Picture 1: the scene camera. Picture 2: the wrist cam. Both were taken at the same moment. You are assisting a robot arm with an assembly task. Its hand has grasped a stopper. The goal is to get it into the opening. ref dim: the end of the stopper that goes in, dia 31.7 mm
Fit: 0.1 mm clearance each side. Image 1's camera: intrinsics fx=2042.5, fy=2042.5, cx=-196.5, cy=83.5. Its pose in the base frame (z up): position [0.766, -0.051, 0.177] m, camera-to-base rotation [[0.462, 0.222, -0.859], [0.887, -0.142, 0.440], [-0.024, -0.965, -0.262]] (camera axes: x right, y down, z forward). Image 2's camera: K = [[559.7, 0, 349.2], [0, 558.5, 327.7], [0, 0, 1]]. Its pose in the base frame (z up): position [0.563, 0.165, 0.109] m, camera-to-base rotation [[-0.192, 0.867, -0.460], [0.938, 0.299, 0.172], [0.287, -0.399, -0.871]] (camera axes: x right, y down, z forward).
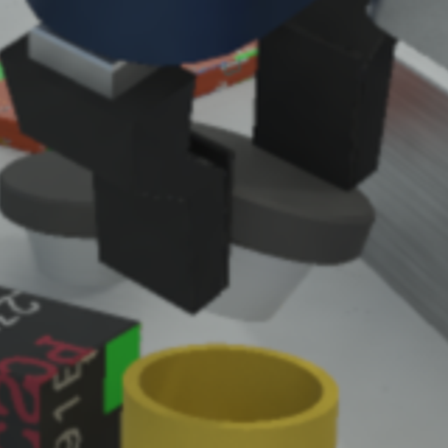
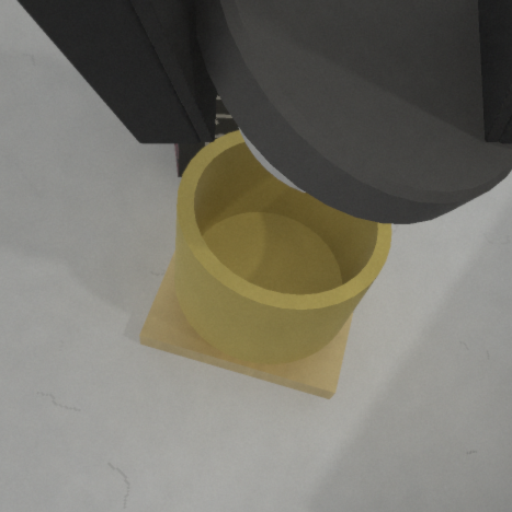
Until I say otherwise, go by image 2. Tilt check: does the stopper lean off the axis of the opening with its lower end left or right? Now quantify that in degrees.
16° left

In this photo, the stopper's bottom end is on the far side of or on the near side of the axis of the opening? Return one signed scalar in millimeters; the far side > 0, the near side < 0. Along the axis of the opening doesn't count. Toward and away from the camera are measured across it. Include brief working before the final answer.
Image 2: lower end at (311, 118), opening at (290, 211)
Image 1: lower end at (206, 290), opening at (230, 384)
Let g be the gap along the axis, d the offset away from image 2's camera, and s the offset to the right in image 2
s ≈ -1.4 mm
In image 2 it looks 14.2 mm out along the axis: 0.6 g + 0.8 d + 0.01 s = 14.2
In image 1 it looks 16.1 mm out along the axis: 0.92 g + 0.31 d + 0.25 s = 16.1
Solving: g = 15.9 mm, d = 5.8 mm
Answer: 5.8

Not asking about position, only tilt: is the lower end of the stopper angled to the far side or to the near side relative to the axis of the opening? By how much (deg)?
8° to the far side
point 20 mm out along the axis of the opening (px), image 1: (233, 277)
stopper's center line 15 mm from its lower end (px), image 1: (235, 212)
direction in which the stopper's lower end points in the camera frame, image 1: [-0.29, 0.92, 0.25]
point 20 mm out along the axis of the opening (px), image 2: (317, 129)
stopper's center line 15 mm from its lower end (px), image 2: (363, 61)
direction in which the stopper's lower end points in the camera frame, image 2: [-0.50, 0.17, 0.85]
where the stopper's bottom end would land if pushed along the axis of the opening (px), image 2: (290, 184)
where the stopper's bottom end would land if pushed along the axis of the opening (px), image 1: (203, 374)

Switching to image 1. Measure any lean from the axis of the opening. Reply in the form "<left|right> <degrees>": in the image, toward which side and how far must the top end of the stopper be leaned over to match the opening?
left 18

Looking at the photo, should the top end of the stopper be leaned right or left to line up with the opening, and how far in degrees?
Left, 18°
